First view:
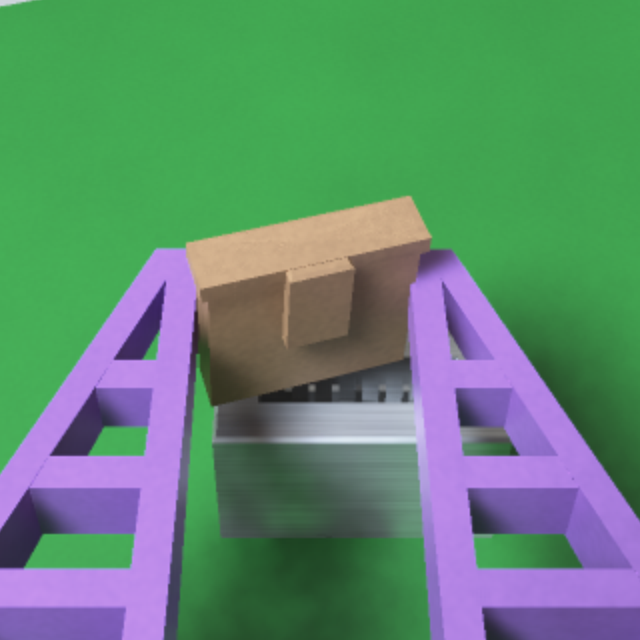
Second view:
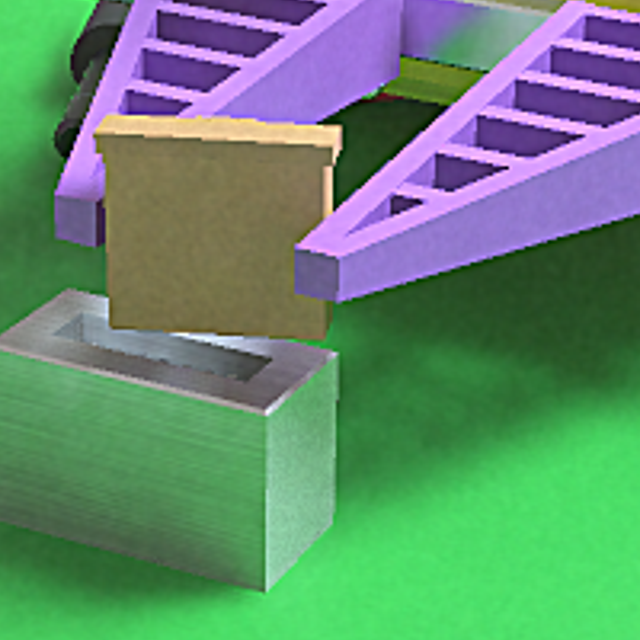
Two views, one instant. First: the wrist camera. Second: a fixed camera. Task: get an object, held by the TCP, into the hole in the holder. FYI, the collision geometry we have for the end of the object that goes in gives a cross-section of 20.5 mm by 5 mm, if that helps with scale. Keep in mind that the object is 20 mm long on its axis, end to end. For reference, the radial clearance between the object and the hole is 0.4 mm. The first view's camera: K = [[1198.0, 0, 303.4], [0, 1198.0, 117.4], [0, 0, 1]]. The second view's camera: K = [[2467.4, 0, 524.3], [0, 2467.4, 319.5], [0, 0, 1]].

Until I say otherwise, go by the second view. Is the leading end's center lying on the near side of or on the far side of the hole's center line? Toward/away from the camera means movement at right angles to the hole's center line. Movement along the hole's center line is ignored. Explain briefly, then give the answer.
The second view: leading end at (221, 326), hole at (162, 346)
The first view: leading end at (301, 364), hole at (359, 379)
Let g be the gap along the axis, d the offset away from the second view's camera, and s the offset to the right in the second view
s ≈ 5.6 mm
In the second view it looks 1.9 mm out along the axis: 0.9 g + 0.44 d - 0.01 s = 1.9
In the first view it looks 1.1 mm out along the axis: 0.58 g - 0.68 d - 0.45 s = 1.1
Solving: g = 3.4 mm, d = -2.4 mm
=> Near side
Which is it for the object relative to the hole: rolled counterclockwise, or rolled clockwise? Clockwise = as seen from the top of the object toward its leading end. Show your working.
Across its leading end, its midline runs from (115, 319) to (328, 332)
Matched to the hole, that would run from (127, 307) to (318, 345)
So it's rolled about 18° counterclockwise
=> Counterclockwise
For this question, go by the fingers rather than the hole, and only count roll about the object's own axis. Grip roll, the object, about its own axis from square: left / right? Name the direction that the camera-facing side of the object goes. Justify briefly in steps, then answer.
Across its leading end, its midline runs from (115, 319) to (328, 332)
Square in the fingers, that would run from (127, 307) to (318, 345)
So it's rolled about 18° right
=> Right
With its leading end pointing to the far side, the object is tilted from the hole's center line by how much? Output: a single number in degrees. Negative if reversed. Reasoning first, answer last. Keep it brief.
If it were straight, the object would be seen about 64° from end-on
It's seen about 67° from end-on
Its top leans 67 - 64 = 3° to the far side, so its leading end points to the near side
=> -3
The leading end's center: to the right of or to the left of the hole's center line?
Right
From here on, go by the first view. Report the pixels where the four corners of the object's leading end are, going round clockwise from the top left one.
(199, 368), (386, 323), (402, 361), (211, 408)
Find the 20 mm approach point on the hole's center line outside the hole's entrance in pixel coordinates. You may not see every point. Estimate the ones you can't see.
(366, 253)
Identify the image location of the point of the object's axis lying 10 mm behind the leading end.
(305, 305)
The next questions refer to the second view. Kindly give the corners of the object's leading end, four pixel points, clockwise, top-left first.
(121, 309), (332, 322), (324, 343), (109, 330)
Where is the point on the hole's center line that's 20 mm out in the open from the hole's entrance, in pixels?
(161, 152)
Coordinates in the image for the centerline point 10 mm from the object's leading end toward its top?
(220, 227)
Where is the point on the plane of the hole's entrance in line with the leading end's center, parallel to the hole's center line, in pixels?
(221, 357)
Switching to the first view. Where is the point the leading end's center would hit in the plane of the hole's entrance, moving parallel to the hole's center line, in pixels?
(301, 383)
